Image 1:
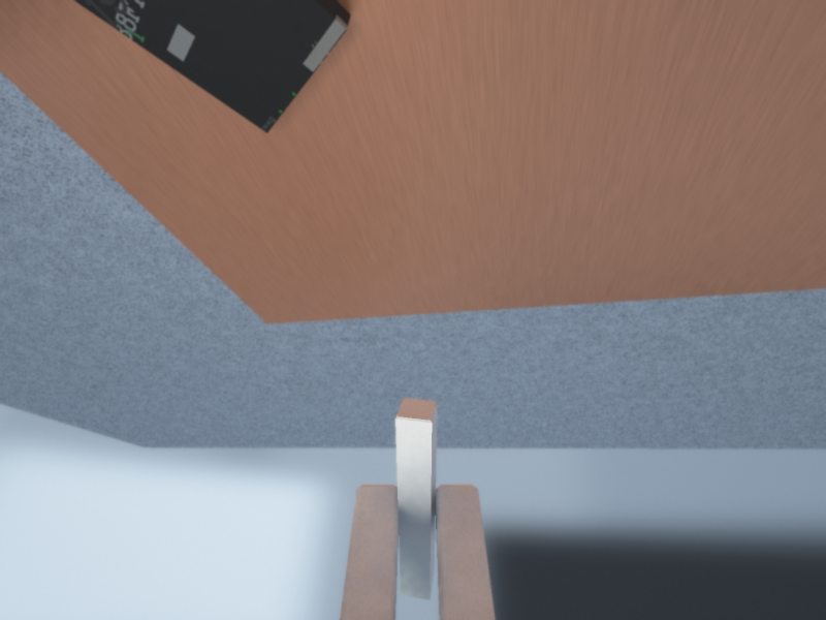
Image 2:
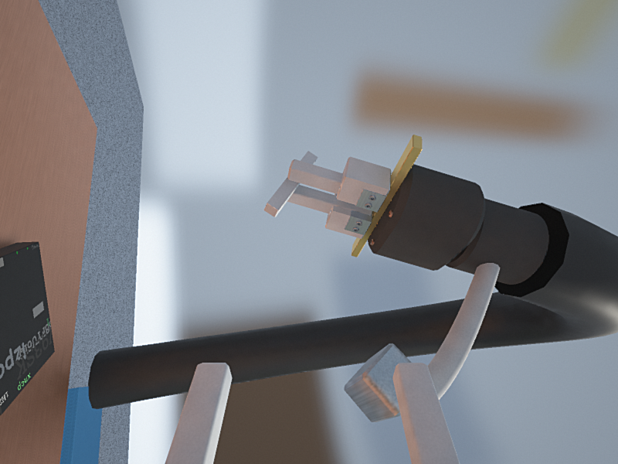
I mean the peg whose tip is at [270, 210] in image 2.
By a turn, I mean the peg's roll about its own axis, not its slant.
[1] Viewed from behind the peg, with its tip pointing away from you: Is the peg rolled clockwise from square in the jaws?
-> no
